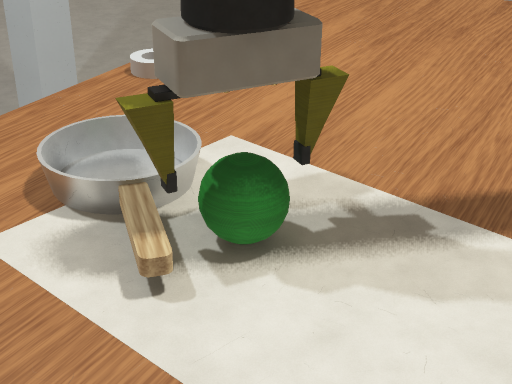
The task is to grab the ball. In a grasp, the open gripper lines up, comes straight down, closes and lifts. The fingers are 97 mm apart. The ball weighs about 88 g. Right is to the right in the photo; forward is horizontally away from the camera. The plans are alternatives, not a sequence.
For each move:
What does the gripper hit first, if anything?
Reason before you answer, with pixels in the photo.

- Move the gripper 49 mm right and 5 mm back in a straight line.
Path of the gripper's tip: (238, 174) to (306, 178)
Height above the table: 47 mm to 47 mm
After 24 mm, a finger hits the ball at (206, 186).
Answer: The ball

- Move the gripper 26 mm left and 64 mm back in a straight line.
Path of the gripper's tip: (238, 174) to (194, 218)
Height above the table: 47 mm to 47 mm
After 27 mm, a finger hits the ball at (280, 172).
Answer: The ball

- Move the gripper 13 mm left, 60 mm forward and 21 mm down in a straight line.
Path of the gripper's tip: (238, 174) to (223, 164)
Height above the table: 47 mm to 26 mm
After 50 mm, a finger hits the pan at (156, 174).
Answer: The pan
